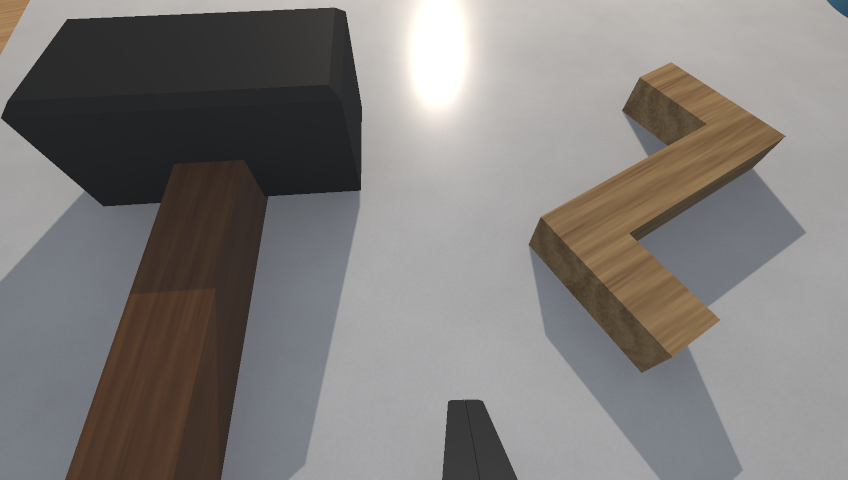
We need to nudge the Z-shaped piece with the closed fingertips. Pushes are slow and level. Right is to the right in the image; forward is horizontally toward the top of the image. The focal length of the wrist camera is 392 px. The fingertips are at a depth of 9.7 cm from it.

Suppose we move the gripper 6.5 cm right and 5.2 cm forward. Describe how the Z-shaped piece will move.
It slides, and turns counterclockwise by about 10° (seen from above).

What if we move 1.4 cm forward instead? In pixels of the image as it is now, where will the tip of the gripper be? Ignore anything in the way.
[461, 352]

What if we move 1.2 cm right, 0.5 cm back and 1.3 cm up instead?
[526, 423]

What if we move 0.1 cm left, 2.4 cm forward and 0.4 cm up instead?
[456, 311]

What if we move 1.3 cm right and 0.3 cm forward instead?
[516, 398]

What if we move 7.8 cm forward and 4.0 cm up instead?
[461, 69]
